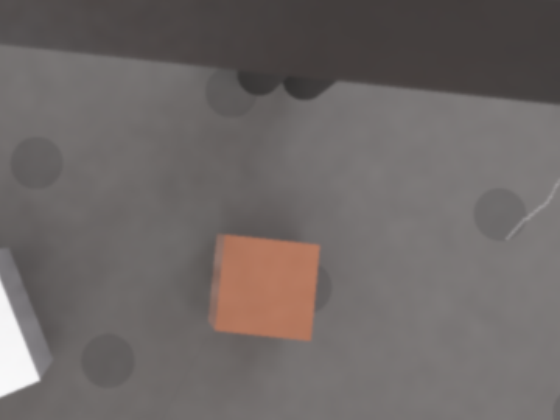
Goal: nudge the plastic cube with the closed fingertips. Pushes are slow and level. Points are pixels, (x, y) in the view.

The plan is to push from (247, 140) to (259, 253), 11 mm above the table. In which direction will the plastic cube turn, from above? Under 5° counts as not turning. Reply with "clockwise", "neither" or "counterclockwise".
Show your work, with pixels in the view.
In the view, it goes mostly down.
The center of mass is at (261, 284).
The push's line passes through the center of mass.
Pushing down, through the center of mass, slides it with almost no turn.
Answer: neither
